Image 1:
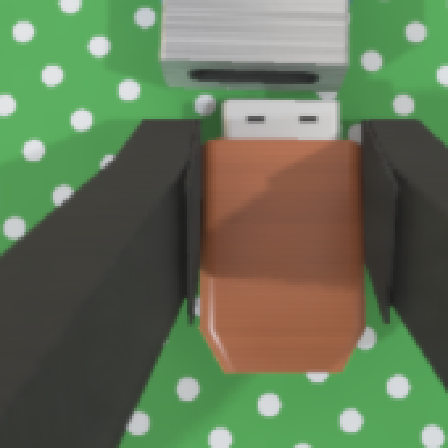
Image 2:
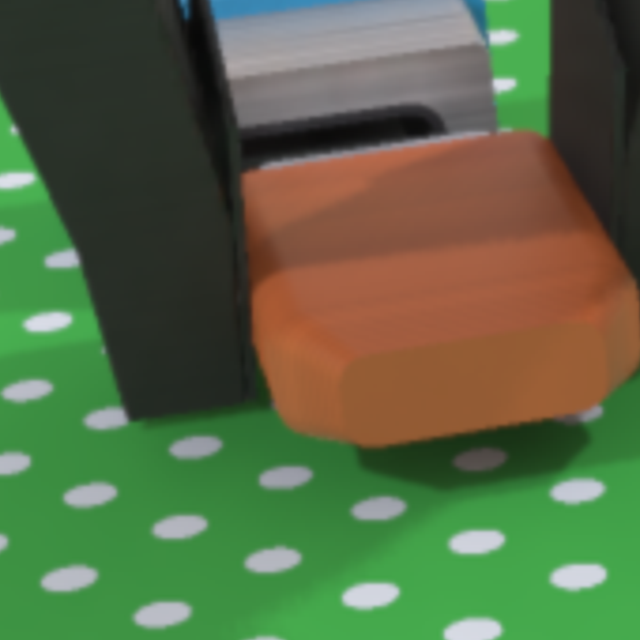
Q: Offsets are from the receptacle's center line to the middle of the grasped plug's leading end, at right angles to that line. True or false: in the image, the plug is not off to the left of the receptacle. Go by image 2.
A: True
